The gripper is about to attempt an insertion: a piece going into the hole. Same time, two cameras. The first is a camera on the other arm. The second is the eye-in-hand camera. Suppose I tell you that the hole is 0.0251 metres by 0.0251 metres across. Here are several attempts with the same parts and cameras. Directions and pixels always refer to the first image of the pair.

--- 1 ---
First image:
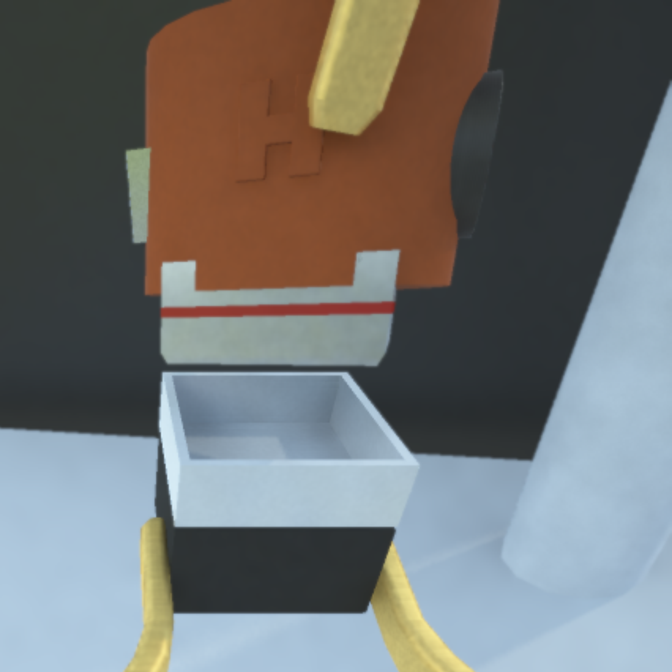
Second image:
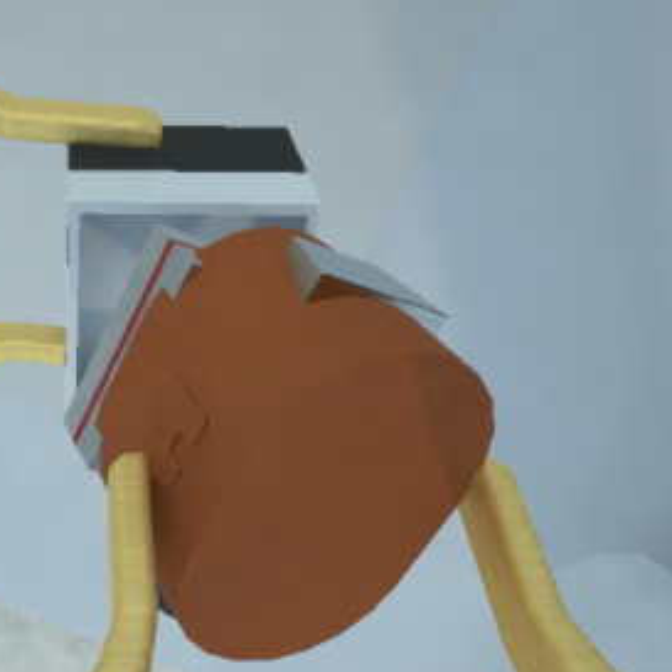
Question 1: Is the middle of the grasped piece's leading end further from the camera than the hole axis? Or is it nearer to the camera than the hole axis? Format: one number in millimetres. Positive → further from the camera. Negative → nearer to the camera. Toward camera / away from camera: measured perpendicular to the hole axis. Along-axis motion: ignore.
0
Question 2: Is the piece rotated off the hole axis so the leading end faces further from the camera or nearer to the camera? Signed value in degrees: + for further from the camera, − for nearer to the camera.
-15.9
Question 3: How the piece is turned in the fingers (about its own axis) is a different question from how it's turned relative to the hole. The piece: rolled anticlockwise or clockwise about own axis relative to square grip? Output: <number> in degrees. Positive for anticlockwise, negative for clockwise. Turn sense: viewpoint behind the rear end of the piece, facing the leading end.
-23.5
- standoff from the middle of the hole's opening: 7 mm

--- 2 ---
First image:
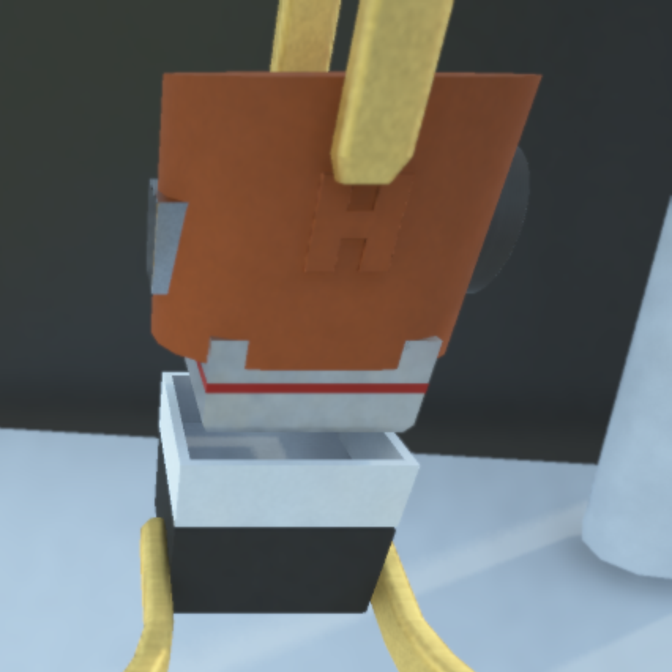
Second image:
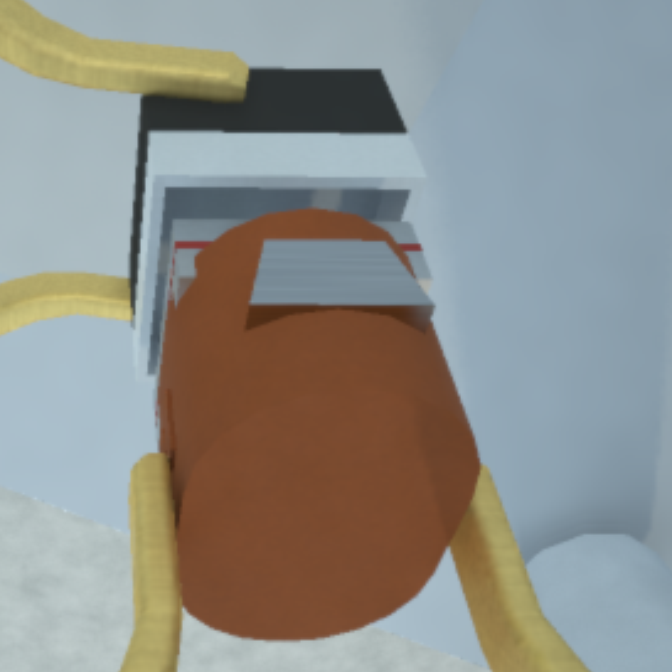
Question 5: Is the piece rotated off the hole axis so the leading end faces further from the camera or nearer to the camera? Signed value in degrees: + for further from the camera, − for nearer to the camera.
0.1
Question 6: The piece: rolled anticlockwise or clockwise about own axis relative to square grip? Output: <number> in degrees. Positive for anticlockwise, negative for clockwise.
0.0
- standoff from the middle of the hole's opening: 3 mm

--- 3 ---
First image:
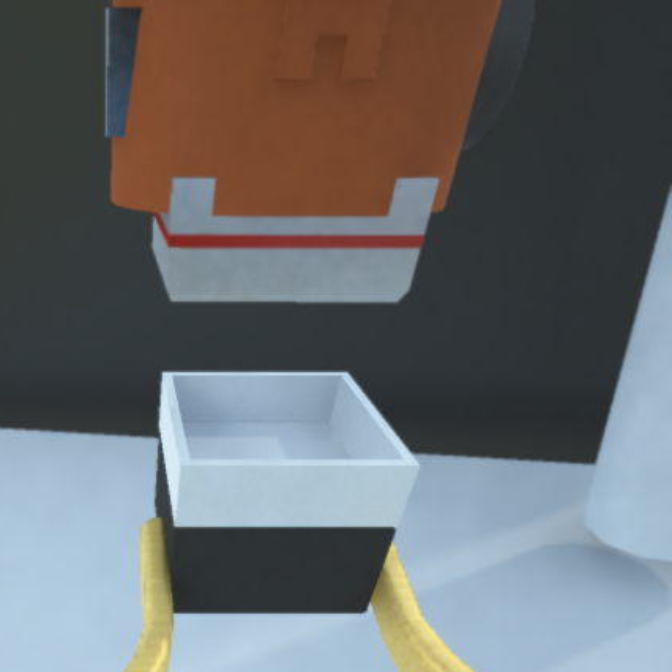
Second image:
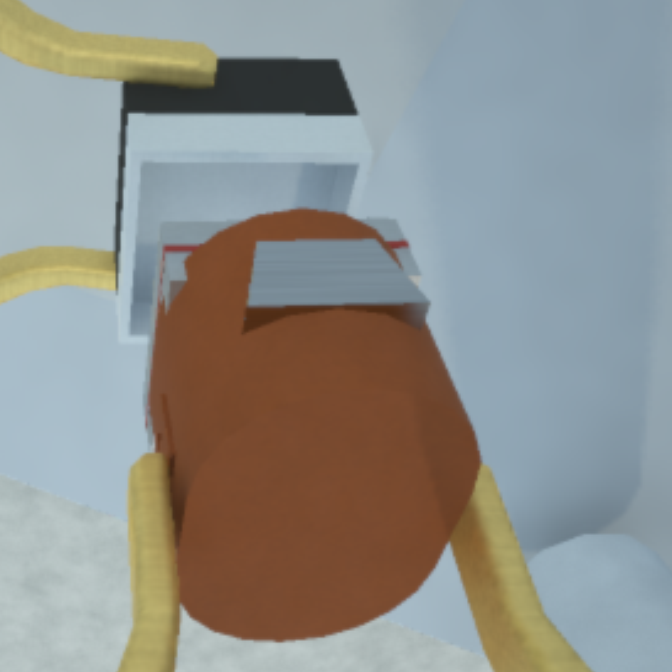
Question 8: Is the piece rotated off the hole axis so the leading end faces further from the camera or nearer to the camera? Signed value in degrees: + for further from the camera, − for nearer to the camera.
-2.7
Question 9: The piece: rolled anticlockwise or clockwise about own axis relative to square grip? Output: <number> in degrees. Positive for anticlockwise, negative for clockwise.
0.0
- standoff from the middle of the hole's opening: 17 mm

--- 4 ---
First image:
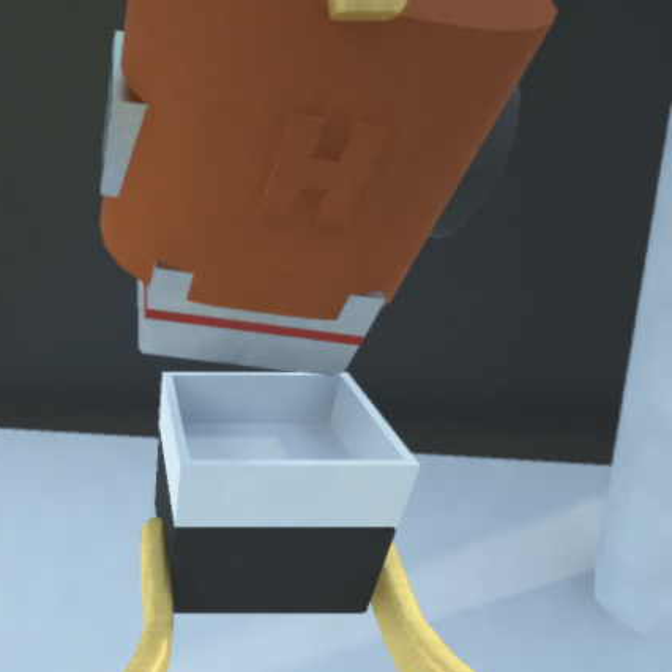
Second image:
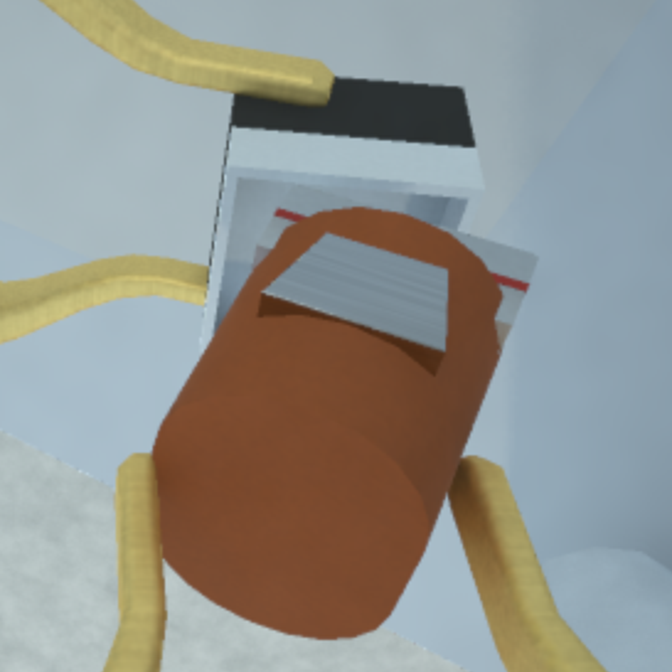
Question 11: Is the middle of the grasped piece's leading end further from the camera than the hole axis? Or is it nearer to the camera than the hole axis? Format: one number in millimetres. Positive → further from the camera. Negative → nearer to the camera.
3
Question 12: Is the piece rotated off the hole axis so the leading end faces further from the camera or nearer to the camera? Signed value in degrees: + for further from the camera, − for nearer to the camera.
16.7
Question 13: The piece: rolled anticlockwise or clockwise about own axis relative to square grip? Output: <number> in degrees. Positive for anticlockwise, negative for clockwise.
2.6
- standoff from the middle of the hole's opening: 13 mm
